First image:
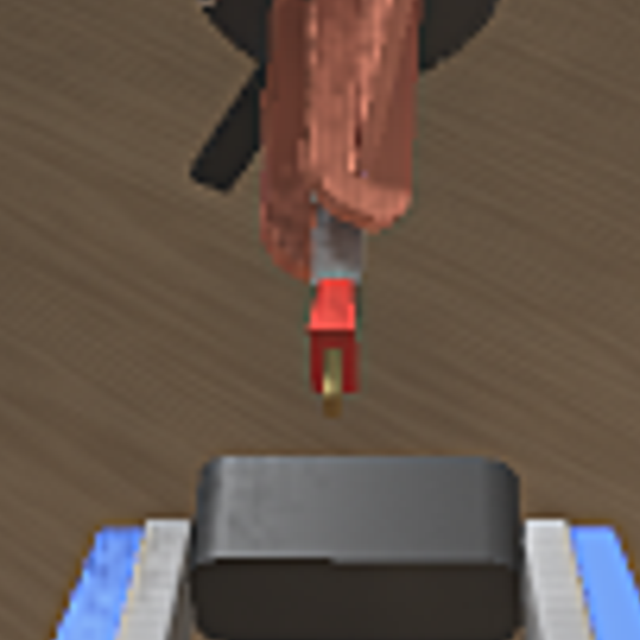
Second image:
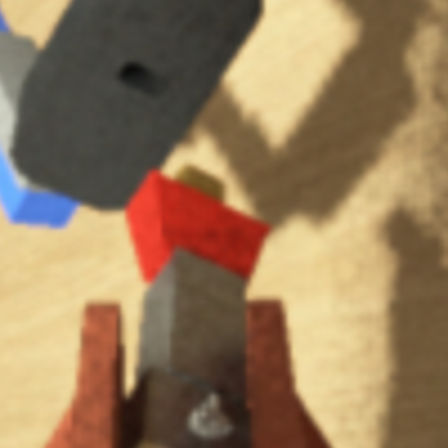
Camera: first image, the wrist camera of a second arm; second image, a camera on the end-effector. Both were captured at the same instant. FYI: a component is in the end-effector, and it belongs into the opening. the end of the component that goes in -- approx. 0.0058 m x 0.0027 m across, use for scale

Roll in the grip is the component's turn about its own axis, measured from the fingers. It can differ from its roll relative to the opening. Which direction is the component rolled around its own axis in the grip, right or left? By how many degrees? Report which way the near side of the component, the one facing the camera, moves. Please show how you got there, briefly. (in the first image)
Across its tip, its midline runs from (323, 405) to (340, 406)
Square in the fingers, that would run from (324, 403) to (339, 408)
So it's rolled about 31° left
=> 31 degrees left

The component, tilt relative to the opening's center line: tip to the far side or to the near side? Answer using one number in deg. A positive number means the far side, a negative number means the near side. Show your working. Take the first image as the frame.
Tip at (331, 405)
30 mm back along its center line: (339, 249)
If it were straight, that would be at (338, 257)
The difference has a component of 8.1 px to the near side
At about 4.7 px/mm, that's 8.1 / 4.7 = 1.7 mm
Its tail end leans asin(1.7 / 30) = 3° that way, so its tip points to the far side
=> 3

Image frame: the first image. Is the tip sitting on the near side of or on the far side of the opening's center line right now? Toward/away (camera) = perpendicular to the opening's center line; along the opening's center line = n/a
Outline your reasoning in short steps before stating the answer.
The first image: tip at (331, 405), opening at (350, 507)
The second image: tip at (200, 178), opening at (144, 79)
Let g be the gap along the axis, d the offset away from the first image's camera, and s the offset to the right in the first image
s ≈ -3.1 mm
In the first image it looks 14.3 mm out along the axis: 0.8 g - 0.61 d - 0.01 s = 14.3
In the second image it looks 6.6 mm across the axis (right is positive): 0.91 d - 0.41 s = 6.6
Solving: g = 22.3 mm, d = 5.9 mm
=> Far side

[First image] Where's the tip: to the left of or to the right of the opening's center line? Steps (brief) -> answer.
Tip at (331, 405), opening at (350, 507)
Gap along the axis ≈ 22.4 mm
Pushed straight in, it lands at (325, 533)
Its miss has a component of 23.5 px left
Scale that way ≈ 7.62 px/mm
Offset = 23.5 / 7.62 = 3.1 mm
=> Left
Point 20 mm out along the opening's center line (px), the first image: (354, 392)
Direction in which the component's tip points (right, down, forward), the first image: [-0.03, 0.85, -0.53]
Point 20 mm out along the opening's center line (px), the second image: (141, 167)
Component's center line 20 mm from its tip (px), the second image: (194, 287)
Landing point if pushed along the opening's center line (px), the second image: (195, 78)
